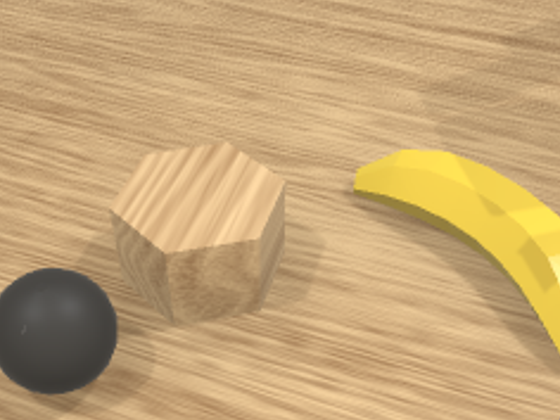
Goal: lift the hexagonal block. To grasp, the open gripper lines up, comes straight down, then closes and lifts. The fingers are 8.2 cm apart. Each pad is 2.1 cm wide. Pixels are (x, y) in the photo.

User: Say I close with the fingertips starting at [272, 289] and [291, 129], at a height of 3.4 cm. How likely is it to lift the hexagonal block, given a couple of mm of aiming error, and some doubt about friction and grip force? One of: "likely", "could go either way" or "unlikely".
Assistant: could go either way
